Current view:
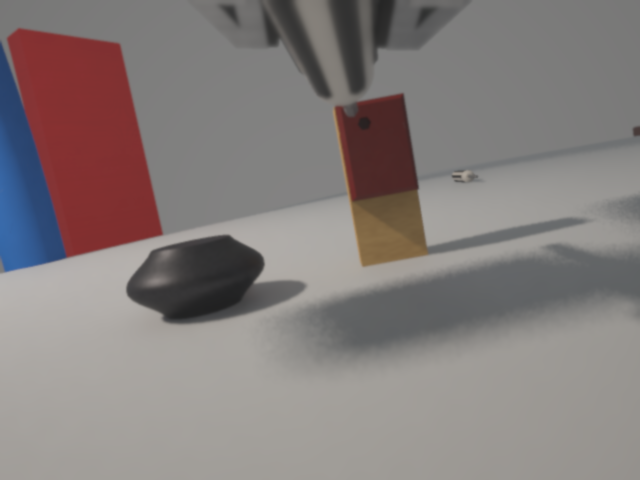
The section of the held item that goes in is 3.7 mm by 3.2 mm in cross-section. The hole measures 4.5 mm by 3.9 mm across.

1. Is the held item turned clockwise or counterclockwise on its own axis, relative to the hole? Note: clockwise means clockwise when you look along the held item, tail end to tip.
clockwise
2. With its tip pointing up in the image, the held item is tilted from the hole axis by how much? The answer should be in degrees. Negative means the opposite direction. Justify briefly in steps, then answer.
Tip at [351, 110]
50 mm back along its center line: [333, 45]
If it were straight, that would be at [369, 64]
The difference has a component of 19.8 px up in the image
At about 6.3 px/mm, that's 19.8 / 6.3 = 3.1 mm
Its tail end leans asin(3.1 / 50) = 4° that way, so its tip points down in the image
=> -4
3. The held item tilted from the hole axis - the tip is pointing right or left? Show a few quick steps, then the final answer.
Tip at [351, 110]
50 mm back along its center line: [333, 45]
If it were straight, that would be at [369, 64]
The difference has a component of 36.0 px left
At about 6.08 px/mm, that's 36.0 / 6.08 = 5.9 mm
Its tail end leans asin(5.9 / 50) = 7° that way, so its tip points right
=> right
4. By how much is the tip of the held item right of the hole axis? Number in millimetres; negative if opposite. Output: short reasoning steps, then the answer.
Tip at [351, 110], hole at [364, 123]
Gap along the axis ≈ 20.0 mm
Pushed straight in, it lands at [347, 120]
Its miss has a component of 16.8 px left
Scale that way ≈ 3.16 px/mm
Offset = 16.8 / 3.16 = 5.3 mm
=> -5.3
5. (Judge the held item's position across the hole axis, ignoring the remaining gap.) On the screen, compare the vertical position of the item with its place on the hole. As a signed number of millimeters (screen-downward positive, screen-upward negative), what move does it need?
+1.0 mm
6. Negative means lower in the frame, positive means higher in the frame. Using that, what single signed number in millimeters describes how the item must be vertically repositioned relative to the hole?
-1.0 mm
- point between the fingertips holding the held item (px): [327, 37]
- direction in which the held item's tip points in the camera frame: [0.12, -0.05, 0.99]
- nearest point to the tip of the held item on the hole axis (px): [370, 114]
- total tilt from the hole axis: 8°
